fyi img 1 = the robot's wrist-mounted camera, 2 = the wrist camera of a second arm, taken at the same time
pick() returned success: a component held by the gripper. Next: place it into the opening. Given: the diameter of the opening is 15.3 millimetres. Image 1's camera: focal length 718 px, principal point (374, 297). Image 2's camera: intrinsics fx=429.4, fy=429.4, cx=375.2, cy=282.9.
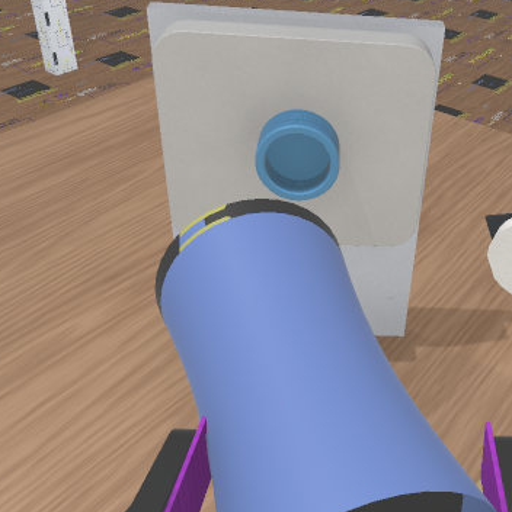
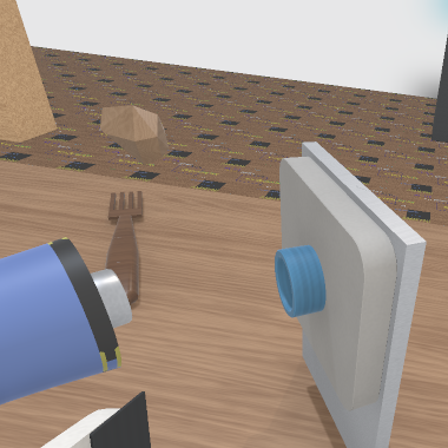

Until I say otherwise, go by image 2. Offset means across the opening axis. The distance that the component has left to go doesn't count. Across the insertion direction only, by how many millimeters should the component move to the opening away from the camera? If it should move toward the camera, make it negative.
-6.2 mm
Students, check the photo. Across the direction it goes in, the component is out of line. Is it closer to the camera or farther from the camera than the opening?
Farther
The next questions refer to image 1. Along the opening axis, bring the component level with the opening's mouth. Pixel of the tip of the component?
(263, 161)
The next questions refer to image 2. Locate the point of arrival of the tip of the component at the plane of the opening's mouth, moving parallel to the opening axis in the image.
(275, 268)
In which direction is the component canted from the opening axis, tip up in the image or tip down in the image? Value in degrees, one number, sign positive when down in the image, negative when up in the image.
-9
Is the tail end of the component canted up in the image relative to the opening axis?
no
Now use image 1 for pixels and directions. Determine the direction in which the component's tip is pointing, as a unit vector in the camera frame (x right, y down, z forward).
[-0.34, -0.58, 0.74]
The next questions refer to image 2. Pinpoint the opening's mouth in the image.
(283, 284)
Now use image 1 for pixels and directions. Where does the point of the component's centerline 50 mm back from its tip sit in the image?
(323, 462)
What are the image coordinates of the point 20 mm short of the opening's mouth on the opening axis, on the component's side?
(293, 210)
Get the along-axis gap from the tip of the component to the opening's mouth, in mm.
40.3 mm
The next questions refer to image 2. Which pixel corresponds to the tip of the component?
(120, 295)
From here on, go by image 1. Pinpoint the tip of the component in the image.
(245, 262)
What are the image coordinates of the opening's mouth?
(297, 165)
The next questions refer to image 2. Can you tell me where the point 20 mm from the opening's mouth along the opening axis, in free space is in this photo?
(209, 298)
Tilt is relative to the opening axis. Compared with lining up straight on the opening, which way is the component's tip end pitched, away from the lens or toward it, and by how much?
Away from the lens, 16°
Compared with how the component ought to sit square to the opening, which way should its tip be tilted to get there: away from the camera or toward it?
Toward it
